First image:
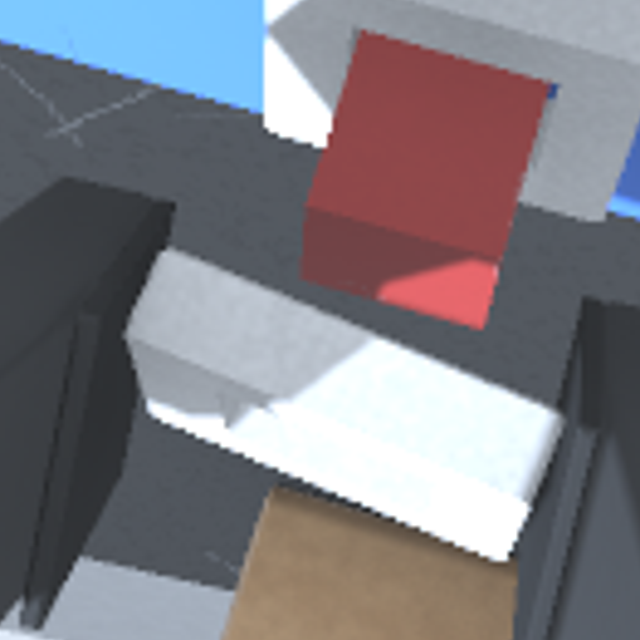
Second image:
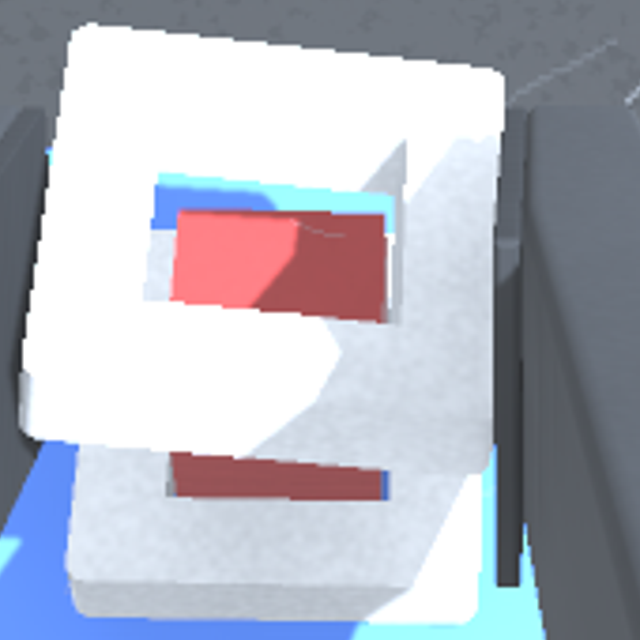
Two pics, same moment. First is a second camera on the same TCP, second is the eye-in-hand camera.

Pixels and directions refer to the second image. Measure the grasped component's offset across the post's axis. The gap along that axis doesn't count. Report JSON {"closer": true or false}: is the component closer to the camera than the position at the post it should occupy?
{"closer": true}

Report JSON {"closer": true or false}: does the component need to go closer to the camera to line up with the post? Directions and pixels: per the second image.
{"closer": false}

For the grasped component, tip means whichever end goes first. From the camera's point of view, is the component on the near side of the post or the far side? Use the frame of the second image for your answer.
The near side.

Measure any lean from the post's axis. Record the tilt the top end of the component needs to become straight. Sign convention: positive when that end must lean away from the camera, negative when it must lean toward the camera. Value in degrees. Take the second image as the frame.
-7°

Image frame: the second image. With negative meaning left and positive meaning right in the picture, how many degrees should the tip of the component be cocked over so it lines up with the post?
8°

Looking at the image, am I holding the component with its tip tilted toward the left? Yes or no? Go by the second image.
Yes
